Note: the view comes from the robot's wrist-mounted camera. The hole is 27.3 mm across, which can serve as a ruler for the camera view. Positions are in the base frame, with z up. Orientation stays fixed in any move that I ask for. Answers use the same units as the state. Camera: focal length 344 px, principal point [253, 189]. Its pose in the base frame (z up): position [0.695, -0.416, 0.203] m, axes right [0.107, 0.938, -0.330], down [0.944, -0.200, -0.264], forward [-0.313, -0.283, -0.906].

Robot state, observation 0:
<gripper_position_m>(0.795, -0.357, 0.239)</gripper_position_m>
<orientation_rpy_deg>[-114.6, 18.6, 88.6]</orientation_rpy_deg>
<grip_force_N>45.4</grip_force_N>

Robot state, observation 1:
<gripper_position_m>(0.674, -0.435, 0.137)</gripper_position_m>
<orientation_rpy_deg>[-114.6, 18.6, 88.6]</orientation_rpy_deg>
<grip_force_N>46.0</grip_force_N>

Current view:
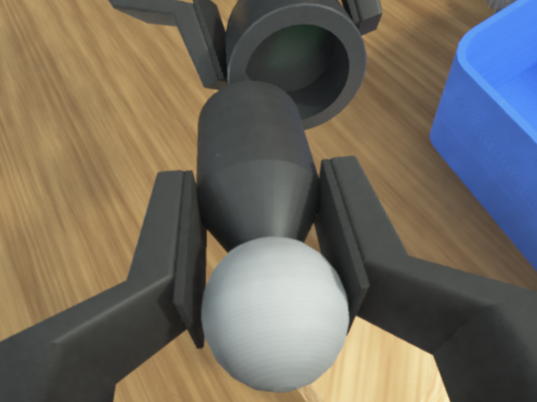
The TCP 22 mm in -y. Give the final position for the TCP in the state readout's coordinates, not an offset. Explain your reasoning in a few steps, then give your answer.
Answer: Now at (0.674, -0.435, 0.137)
Move by (0.000, -0.022, 0.000)
x: 0.674 + 0.000 = 0.674
y: -0.435 - 0.022 = -0.457
z: 0.137 + 0.000 = 0.137
Final answer: (0.674, -0.457, 0.137)
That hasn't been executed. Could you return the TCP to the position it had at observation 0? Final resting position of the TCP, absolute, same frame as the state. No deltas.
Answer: (0.795, -0.357, 0.239)
